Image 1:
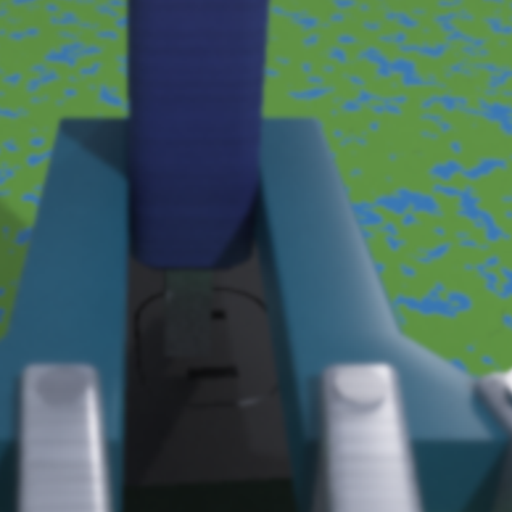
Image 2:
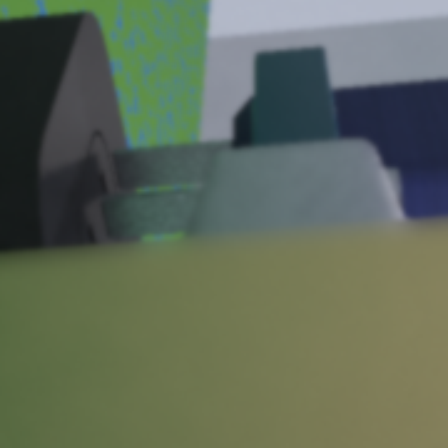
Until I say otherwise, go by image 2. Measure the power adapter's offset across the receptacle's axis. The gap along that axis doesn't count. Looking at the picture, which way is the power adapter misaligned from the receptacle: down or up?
Up
